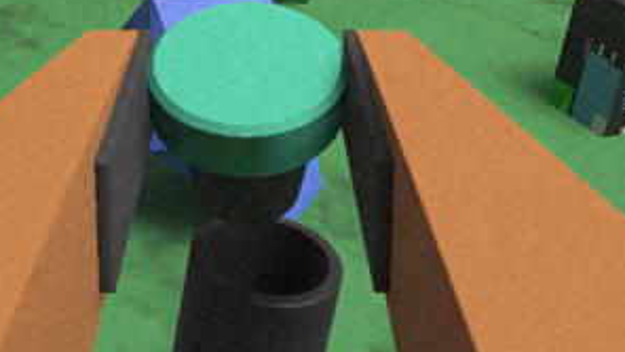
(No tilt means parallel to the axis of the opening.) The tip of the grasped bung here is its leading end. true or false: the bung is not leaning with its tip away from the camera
false

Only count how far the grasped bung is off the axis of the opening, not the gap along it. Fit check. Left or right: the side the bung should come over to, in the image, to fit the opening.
Right

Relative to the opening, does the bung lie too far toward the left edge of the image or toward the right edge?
It lies too far toward the left edge.

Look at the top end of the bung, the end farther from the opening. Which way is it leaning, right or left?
Left

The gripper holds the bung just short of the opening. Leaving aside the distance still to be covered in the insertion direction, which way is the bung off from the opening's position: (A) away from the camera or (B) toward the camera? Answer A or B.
B
